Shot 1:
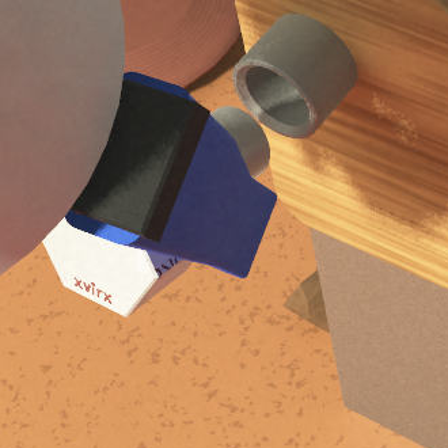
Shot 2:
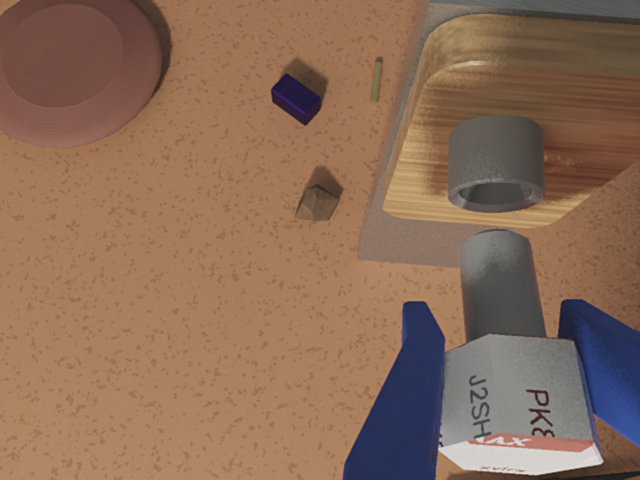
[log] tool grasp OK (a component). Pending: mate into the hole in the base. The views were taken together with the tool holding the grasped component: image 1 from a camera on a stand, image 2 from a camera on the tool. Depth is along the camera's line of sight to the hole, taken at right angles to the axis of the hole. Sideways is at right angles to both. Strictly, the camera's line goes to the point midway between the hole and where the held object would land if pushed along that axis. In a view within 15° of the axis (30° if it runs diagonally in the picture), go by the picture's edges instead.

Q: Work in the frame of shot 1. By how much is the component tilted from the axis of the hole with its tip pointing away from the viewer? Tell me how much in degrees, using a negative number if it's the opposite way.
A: 15
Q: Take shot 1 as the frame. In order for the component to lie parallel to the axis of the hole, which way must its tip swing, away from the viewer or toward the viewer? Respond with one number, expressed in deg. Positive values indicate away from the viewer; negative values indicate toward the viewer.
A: -15
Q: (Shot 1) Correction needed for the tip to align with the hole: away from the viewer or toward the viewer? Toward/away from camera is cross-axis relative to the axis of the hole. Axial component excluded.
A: Toward
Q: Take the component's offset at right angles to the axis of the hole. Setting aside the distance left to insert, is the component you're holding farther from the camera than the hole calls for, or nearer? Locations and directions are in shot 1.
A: Farther
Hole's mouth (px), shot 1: (273, 100)
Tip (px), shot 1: (243, 138)
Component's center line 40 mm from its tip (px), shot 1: (123, 224)
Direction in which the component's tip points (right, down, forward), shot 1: [0.53, -0.46, 0.72]
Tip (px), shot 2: (493, 243)
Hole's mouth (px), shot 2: (494, 198)
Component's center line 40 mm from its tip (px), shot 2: (514, 409)
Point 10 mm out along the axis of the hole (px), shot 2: (495, 237)
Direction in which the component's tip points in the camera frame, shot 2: [0.07, -0.83, 0.55]
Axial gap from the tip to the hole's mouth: 11.4 mm
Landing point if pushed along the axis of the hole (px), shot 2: (493, 199)
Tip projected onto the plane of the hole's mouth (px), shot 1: (273, 104)
